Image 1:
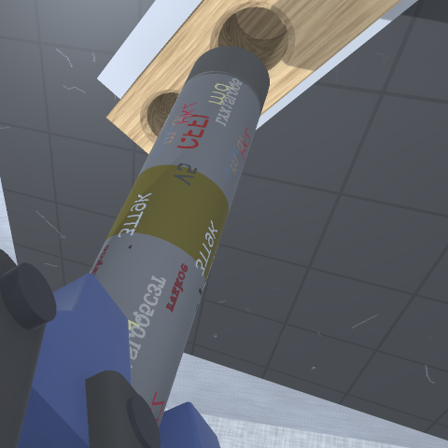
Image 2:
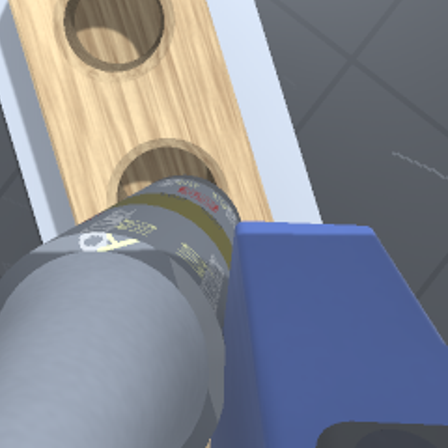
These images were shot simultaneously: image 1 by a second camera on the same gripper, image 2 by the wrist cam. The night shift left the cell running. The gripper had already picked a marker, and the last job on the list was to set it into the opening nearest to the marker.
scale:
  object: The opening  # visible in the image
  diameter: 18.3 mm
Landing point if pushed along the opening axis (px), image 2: [177, 199]
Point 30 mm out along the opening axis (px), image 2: [174, 240]

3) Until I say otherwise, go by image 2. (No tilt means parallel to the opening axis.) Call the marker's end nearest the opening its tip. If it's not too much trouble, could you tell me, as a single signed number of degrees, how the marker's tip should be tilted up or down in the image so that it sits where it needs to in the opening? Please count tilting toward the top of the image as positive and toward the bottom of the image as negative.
+7°

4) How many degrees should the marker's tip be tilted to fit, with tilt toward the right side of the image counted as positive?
-7°

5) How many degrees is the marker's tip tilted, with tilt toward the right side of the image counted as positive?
7°
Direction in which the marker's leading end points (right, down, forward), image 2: [0.14, 0.13, 0.98]
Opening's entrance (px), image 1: [250, 45]
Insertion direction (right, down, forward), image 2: [0.02, 0.01, 1.00]

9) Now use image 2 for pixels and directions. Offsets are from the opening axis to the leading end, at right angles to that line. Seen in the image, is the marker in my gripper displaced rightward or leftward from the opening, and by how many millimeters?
Rightward, 1.7 mm

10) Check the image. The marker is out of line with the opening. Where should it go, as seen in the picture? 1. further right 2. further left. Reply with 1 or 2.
2
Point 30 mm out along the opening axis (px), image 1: [229, 93]
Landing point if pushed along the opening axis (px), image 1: [248, 39]
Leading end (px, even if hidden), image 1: [229, 79]
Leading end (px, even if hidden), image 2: [184, 234]
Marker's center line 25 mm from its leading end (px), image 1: [200, 150]
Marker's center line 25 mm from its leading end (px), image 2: [168, 257]
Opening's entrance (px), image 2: [167, 199]
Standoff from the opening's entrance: 25.8 mm
